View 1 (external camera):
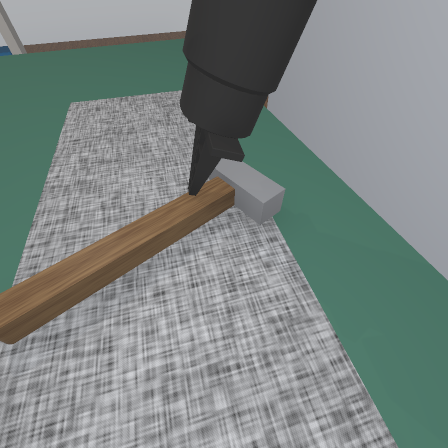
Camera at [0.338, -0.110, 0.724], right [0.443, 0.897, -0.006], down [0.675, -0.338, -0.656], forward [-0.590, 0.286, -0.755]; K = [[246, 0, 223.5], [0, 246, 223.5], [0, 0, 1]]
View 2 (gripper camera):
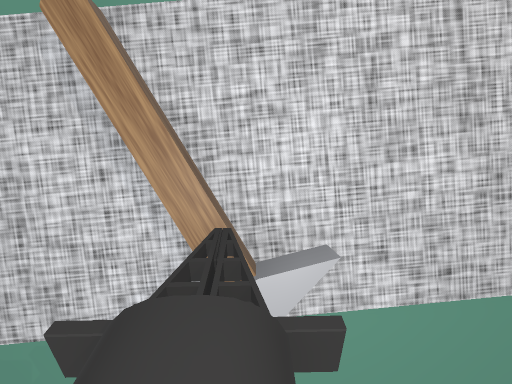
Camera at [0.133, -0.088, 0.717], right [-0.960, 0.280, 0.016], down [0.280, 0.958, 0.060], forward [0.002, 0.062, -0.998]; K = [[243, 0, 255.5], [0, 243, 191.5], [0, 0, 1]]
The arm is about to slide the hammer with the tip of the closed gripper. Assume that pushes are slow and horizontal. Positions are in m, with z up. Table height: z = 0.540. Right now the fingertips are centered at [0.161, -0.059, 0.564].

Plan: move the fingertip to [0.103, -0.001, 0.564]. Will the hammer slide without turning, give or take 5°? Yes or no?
No

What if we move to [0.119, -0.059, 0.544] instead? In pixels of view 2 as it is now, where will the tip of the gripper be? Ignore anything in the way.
[282, 209]

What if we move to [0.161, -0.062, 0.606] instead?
[210, 247]

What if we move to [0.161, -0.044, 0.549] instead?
[231, 248]

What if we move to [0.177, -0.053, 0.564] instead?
[202, 249]

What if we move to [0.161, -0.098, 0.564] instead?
[205, 174]

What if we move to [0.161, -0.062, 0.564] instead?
[221, 228]
